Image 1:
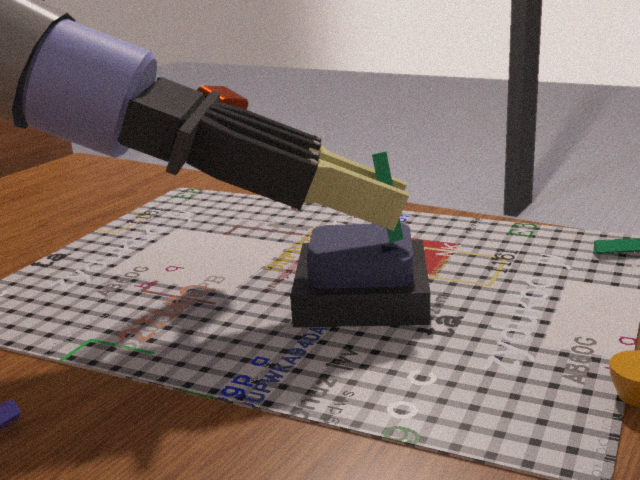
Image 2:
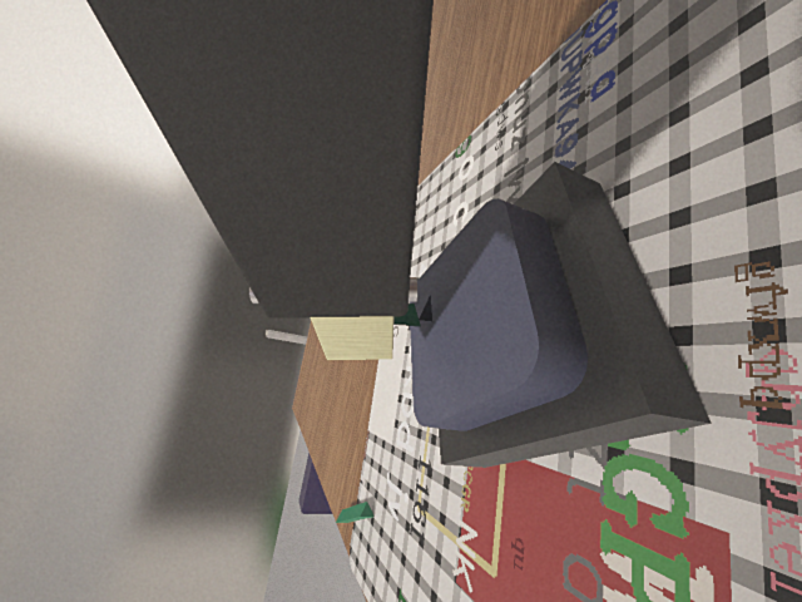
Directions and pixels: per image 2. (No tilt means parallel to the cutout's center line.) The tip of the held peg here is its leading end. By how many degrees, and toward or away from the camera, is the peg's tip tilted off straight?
15.5 degrees, away from the camera.

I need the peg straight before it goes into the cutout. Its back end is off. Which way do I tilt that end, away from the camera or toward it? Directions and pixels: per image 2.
Away from the camera.

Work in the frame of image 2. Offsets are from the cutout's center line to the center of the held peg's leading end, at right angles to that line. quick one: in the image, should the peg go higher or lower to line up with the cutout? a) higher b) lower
a

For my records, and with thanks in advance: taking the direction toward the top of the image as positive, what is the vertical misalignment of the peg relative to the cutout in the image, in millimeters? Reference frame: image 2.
-4 mm

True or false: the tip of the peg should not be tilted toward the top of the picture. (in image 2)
True

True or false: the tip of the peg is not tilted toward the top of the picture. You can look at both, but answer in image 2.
False

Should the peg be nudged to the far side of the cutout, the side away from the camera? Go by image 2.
No

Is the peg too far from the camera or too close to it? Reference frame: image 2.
Too far from the camera, by 2 mm.

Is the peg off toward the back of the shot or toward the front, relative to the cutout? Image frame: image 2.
Toward the back
